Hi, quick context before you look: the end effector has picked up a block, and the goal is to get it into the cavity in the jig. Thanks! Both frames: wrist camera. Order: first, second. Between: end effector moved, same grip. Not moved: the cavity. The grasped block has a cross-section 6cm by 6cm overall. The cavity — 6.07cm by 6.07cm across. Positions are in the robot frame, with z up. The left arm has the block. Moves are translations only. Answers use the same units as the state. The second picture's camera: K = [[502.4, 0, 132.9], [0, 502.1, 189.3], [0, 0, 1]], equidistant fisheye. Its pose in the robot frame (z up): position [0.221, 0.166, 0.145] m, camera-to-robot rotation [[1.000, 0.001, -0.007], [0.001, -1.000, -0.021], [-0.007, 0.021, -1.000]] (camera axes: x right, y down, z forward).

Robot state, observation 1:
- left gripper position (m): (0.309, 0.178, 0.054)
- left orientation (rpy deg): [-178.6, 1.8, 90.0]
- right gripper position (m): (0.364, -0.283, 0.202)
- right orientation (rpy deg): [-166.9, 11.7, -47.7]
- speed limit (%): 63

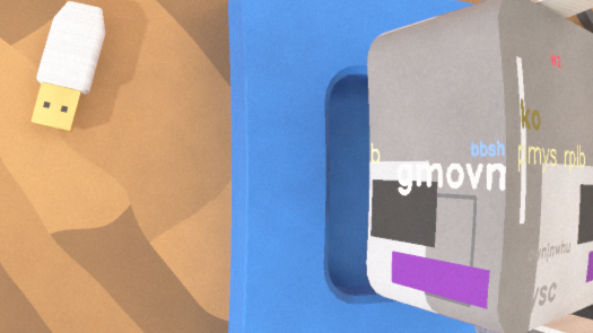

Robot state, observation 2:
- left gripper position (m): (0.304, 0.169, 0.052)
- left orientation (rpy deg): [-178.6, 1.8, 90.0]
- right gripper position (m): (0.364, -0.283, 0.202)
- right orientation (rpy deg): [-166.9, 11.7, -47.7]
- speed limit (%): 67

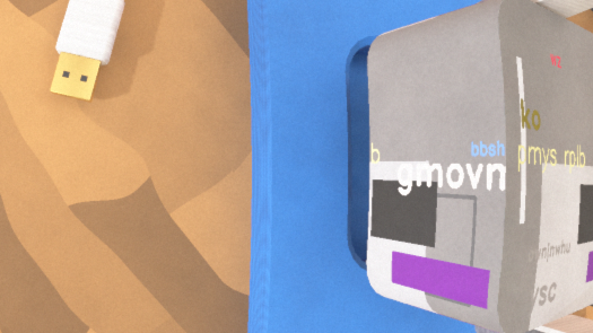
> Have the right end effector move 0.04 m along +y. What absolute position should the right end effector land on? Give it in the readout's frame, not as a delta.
(0.364, -0.243, 0.202)
